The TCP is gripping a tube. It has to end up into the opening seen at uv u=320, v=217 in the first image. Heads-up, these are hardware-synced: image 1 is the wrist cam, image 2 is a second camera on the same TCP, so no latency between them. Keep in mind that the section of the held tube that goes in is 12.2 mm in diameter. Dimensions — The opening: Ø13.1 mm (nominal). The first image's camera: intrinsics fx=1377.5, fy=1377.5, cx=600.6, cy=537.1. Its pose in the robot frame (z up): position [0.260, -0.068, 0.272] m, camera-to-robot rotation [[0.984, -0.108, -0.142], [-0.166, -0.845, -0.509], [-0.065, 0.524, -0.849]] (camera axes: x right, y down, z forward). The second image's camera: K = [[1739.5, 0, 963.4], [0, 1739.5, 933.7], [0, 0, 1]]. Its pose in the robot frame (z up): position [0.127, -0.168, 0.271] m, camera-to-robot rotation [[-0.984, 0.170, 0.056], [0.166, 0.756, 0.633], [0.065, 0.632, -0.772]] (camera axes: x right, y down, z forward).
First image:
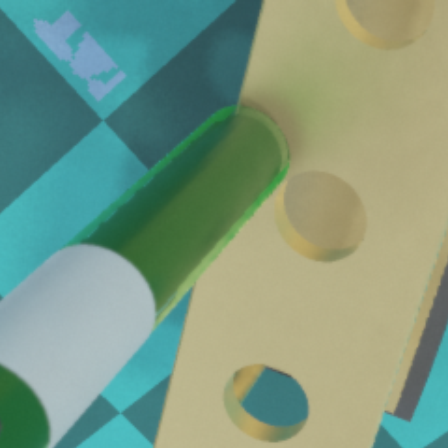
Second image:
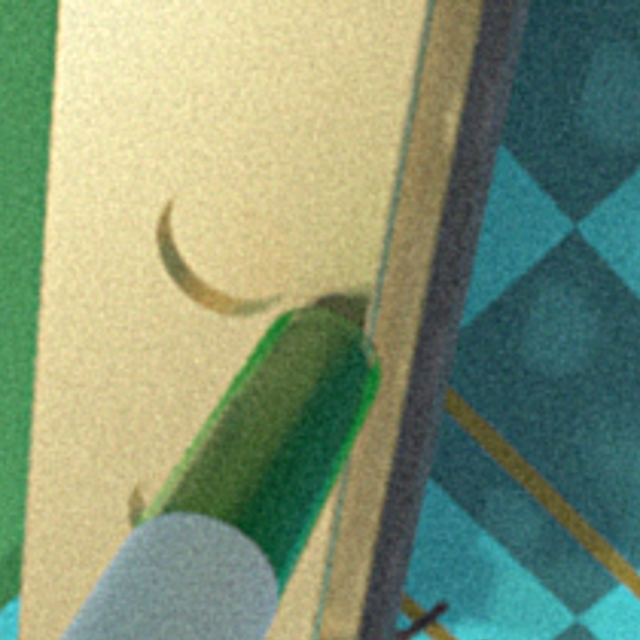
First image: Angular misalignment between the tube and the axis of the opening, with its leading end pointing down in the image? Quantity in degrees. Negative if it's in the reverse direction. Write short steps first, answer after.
Leading end at (247, 148)
50 mm back along its center line: (100, 297)
If it were straight, that would be at (111, 286)
The difference has a component of 12.0 px down in the image
At about 9.26 px/mm, that's 12.0 / 9.26 = 1.3 mm
Its rear end leans asin(1.3 / 50) = 1° that way, so its leading end points up in the image
Answer: -1
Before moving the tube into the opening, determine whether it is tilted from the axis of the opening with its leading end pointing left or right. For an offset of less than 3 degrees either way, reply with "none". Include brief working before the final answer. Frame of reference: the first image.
Leading end at (247, 148)
50 mm back along its center line: (100, 297)
If it were straight, that would be at (111, 286)
The difference has a component of 12.9 px left
At about 9.4 px/mm, that's 12.9 / 9.4 = 1.4 mm
Its rear end leans asin(1.4 / 50) = 2° that way, so its leading end points right
Answer: none
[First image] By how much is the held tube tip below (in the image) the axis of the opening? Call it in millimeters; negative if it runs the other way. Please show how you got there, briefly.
Leading end at (247, 148), opening at (320, 217)
Gap along the axis ≈ 3.1 mm
Pushed straight in, it lands at (254, 142)
Its miss has a component of 74.3 px up in the image
Scale that way ≈ 7.19 px/mm
Offset = 74.3 / 7.19 = 10.3 mm
Answer: -10.3
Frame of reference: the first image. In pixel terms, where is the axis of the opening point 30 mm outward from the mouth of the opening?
(261, 297)
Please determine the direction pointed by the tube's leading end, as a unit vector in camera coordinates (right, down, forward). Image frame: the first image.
[0.09, -0.55, 0.83]
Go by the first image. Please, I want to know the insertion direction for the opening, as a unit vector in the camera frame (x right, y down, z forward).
[0.07, -0.52, 0.85]
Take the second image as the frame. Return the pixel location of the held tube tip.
(322, 362)
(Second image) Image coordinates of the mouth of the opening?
(224, 252)
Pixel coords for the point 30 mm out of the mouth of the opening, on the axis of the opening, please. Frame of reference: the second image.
(135, 365)
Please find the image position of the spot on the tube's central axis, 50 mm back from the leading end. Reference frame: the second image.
(201, 579)
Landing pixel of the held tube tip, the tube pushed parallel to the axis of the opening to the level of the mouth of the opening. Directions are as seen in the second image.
(329, 351)
